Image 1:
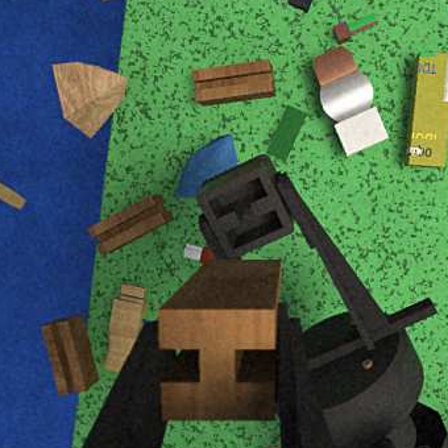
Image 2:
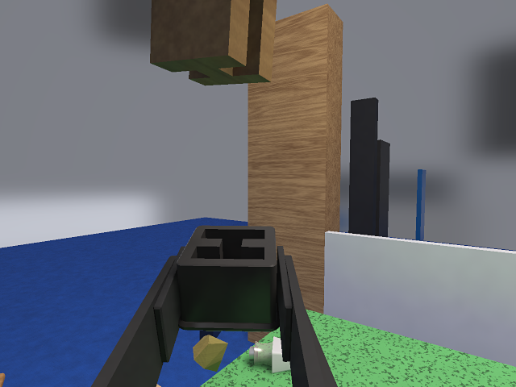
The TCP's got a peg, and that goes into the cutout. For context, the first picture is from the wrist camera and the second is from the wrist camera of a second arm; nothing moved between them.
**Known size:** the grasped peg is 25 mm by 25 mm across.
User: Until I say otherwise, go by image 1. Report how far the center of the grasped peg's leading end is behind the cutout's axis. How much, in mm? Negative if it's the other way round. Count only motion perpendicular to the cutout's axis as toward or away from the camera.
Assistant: +11.1
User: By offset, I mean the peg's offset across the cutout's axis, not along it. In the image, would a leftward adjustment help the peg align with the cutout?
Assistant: Yes
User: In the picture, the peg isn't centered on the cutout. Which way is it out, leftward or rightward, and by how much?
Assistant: Rightward, 6.2 mm
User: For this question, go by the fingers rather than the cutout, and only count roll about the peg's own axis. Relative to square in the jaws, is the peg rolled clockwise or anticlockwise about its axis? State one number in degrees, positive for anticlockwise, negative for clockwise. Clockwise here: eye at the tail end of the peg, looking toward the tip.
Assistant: -1
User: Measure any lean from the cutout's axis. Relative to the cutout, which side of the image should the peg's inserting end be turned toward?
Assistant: Left
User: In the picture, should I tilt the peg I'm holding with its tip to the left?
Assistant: Yes
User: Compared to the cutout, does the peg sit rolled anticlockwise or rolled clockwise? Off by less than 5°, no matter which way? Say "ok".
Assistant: clockwise
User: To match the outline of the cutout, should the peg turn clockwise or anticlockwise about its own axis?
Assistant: anticlockwise
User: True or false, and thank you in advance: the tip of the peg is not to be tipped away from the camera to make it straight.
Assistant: True
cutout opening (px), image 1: [245, 214]
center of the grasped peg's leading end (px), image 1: [244, 295]
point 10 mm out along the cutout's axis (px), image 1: [244, 220]
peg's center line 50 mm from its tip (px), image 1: [225, 345]
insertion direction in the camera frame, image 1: [-0.01, -0.29, 0.96]
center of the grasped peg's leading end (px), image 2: [214, 73]
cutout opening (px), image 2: [231, 242]
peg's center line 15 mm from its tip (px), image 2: [217, 18]
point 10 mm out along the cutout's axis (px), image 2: [230, 218]
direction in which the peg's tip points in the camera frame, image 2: [-0.07, 0.99, 0.11]
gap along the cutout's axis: 59.9 mm
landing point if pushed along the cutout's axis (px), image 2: [221, 258]
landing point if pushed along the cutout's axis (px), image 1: [254, 240]
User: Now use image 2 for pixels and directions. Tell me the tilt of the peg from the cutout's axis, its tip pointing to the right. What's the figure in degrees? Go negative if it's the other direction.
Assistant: -5
